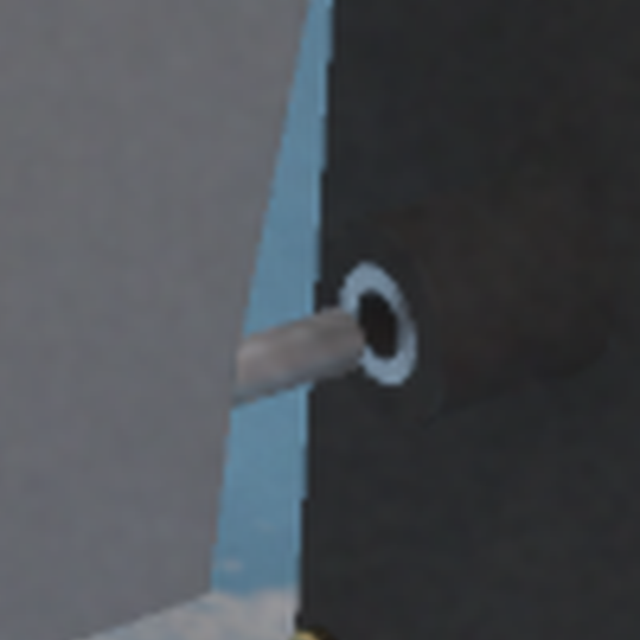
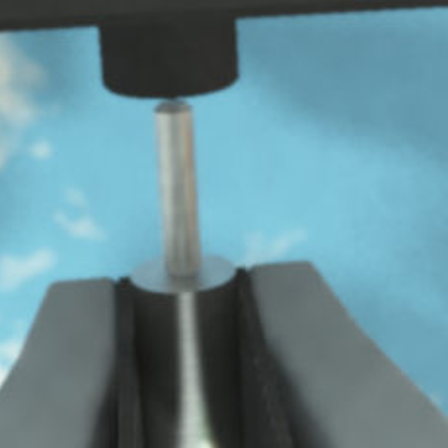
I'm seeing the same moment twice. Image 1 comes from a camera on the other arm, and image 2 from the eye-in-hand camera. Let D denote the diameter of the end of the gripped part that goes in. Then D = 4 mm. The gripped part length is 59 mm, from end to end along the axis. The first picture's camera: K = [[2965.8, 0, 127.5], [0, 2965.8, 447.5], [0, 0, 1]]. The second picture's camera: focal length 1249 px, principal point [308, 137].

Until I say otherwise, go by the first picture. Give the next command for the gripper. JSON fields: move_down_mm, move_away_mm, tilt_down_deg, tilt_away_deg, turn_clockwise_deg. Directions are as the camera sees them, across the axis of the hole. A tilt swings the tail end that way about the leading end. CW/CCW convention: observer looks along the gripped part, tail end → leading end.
{"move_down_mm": -0.2, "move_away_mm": -0.1, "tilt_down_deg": 0, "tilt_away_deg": 0, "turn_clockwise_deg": 0}
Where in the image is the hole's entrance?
[379, 324]
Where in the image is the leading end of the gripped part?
[352, 335]
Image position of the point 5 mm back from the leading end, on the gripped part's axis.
[285, 357]
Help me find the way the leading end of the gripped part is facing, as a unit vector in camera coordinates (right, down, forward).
[0.85, -0.28, 0.45]
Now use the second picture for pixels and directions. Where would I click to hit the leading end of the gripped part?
[172, 102]
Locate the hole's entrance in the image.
[171, 83]
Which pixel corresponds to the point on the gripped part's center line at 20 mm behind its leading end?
[184, 290]
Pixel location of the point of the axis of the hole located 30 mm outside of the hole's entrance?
[188, 361]
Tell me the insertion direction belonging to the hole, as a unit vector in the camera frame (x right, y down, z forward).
[-0.03, -0.96, -0.28]
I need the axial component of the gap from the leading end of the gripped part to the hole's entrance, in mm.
2.0 mm
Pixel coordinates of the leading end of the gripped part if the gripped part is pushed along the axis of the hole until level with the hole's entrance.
[171, 83]
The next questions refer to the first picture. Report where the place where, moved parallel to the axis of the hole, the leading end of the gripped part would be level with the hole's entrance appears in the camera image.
[378, 327]
